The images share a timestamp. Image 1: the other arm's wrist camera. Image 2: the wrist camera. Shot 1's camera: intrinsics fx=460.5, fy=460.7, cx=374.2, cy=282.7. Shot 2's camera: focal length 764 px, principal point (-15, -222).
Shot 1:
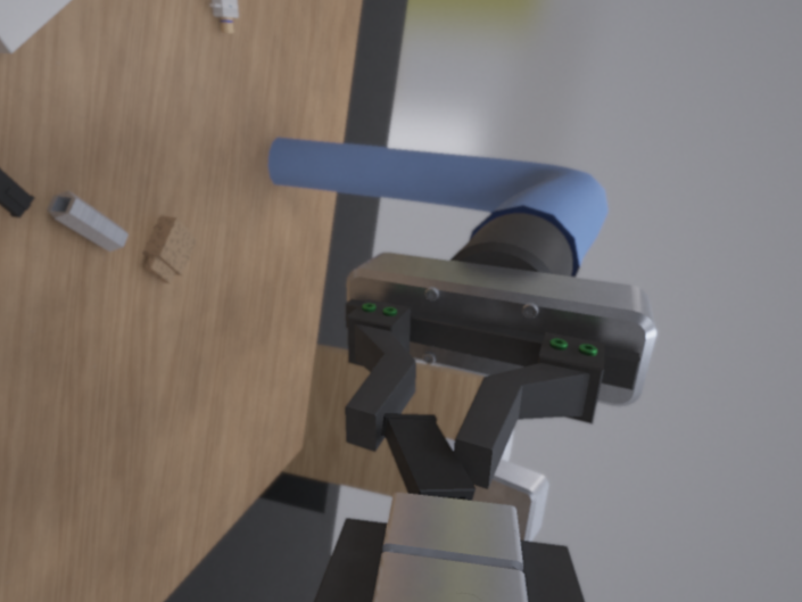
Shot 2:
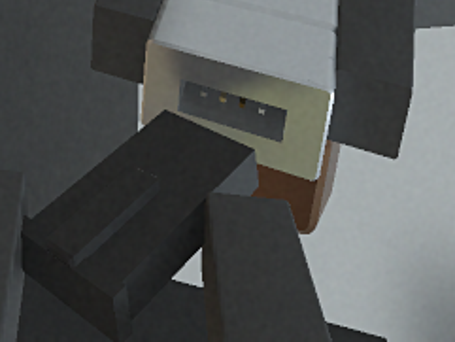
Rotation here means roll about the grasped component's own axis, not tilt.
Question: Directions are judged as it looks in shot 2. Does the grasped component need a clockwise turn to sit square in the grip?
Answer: Yes
